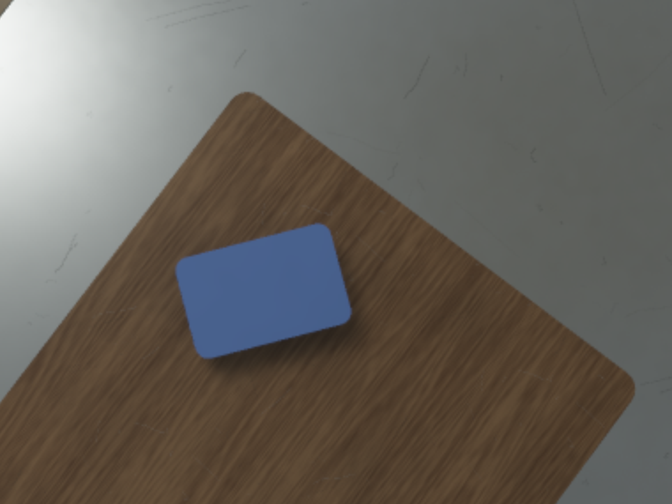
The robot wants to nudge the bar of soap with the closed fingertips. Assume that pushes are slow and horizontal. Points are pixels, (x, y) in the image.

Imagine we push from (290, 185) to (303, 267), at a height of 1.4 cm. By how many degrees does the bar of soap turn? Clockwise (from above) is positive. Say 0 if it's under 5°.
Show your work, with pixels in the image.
In the image, it goes mostly down.
The center of mass is at (260, 291).
The push's line passes right of the center of mass.
Pushing down, right of the center of mass, turns it clockwise.
Answer: 23
